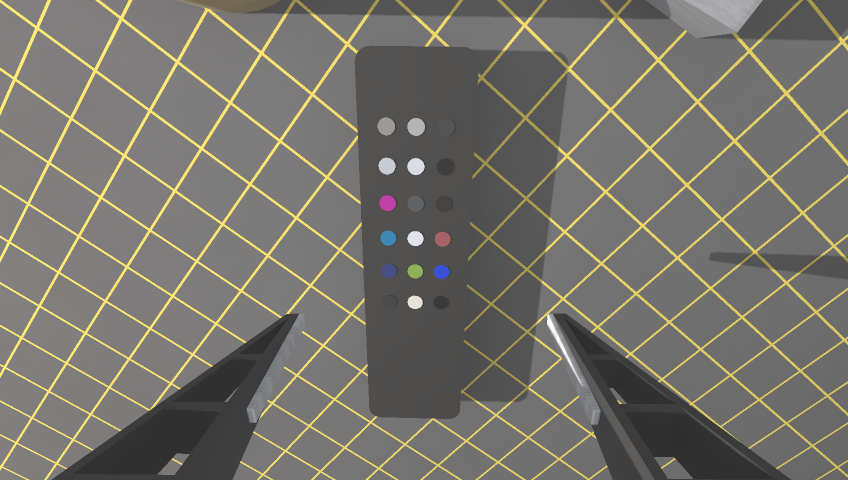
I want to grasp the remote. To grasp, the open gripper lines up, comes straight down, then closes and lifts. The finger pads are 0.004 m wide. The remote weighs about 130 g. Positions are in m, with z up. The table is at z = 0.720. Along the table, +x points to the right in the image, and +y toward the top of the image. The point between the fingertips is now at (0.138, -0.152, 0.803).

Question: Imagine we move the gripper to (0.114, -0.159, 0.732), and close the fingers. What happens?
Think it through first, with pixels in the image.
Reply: Open fingertips: (296, 253) and (455, 252)
Their height above the table: 0.012 m
Way in: a finger hits the remote at (458, 261).
Answer: A finger hits the remote on the way in.

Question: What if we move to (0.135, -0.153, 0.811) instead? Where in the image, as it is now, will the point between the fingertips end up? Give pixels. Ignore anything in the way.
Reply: (414, 339)

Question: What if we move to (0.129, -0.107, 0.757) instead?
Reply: (404, 146)
